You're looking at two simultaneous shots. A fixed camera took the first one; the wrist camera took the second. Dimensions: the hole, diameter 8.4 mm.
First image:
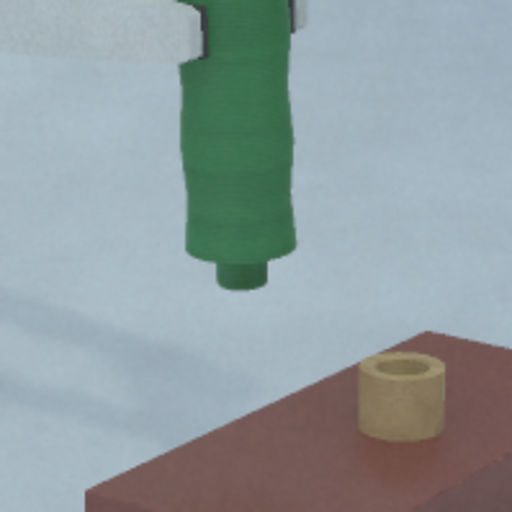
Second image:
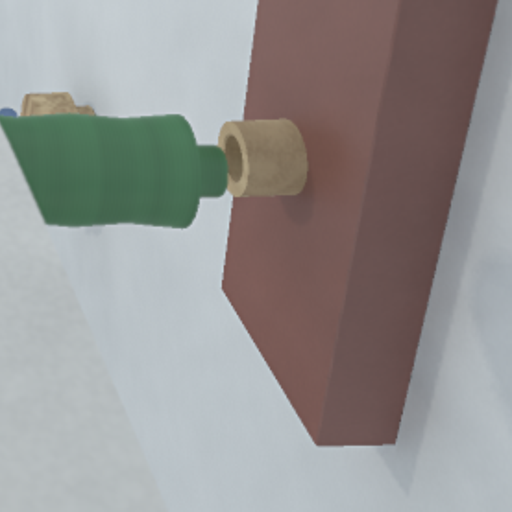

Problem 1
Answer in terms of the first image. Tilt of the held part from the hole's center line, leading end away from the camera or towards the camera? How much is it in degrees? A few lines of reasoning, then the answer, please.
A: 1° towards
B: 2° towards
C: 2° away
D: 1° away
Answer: If it were straight, the held part would be seen about 73° from end-on
It's seen about 71° from end-on
Its back end leans 73 - 71 = 2° towards the camera, so its leading end points away from the camera
=> C
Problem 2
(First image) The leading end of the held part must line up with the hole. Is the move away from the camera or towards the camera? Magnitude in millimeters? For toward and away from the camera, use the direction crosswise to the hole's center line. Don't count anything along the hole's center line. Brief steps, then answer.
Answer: The first image: leading end at [242, 282], hole at [402, 366]
The second image: leading end at [217, 171], hole at [232, 158]
Let g be the gap along the axis, d the offset away from the first image's camera, and s the offset to the right in the first image
s ≈ -25.1 mm
In the first image it looks 12.2 mm out along the axis: 0.95 g + 0.32 d + 0.01 s = 12.2
In the second image it looks 1.8 mm across the axis (down is positive): 1.0 d + 0.06 s = 1.8
Solving: g = 12.0 mm, d = 3.3 mm
=> towards, 3.3 mm
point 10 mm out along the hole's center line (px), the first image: [404, 304]
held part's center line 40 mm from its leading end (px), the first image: [232, 23]
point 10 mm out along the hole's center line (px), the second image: [175, 160]
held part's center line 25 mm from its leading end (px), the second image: [52, 169]
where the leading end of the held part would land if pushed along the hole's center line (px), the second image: [299, 168]
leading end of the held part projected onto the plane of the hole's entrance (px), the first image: [242, 357]
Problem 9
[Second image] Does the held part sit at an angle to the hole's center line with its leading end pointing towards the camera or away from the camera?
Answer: away
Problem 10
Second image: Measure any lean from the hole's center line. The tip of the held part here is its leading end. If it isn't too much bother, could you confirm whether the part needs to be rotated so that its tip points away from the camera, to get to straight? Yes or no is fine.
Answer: No
